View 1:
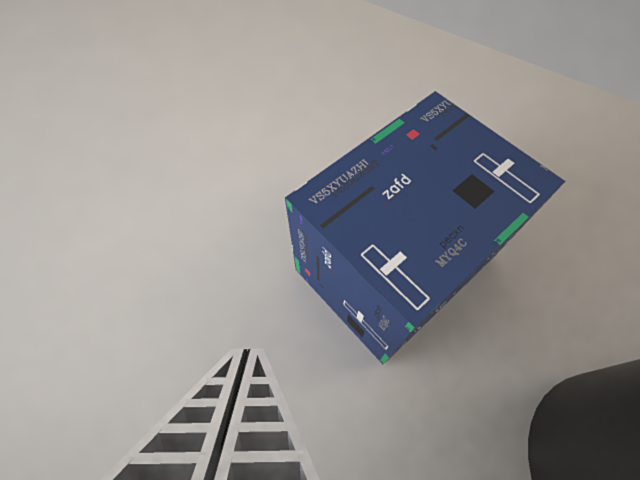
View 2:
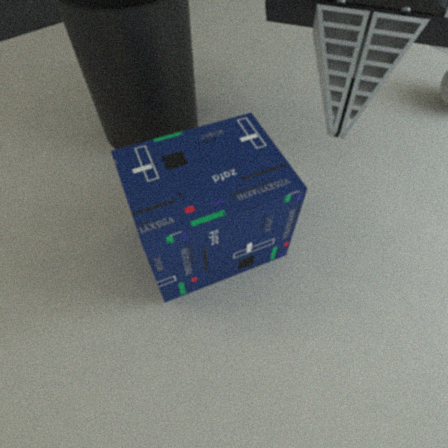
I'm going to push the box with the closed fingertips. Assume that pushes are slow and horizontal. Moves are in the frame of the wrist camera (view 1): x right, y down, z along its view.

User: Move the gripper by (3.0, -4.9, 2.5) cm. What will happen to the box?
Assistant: It slides, and turns clockwise by about 15° (seen from above).

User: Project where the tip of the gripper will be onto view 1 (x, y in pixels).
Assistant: (341, 210)

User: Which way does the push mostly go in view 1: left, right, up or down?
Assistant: up

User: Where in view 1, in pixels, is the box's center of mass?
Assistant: (408, 233)

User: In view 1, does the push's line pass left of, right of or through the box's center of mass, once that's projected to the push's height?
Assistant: Left of it
